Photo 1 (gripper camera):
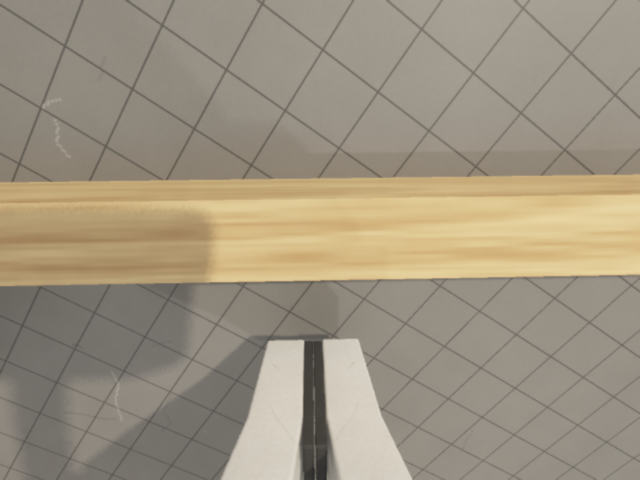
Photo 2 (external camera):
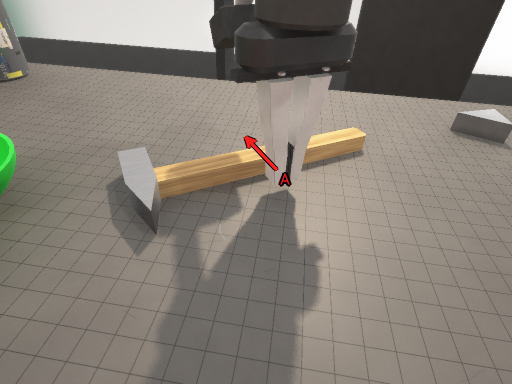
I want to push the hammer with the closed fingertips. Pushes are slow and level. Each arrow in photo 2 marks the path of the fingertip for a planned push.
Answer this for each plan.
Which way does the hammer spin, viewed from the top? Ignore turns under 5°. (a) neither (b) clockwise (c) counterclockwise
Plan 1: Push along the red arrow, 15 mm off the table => c
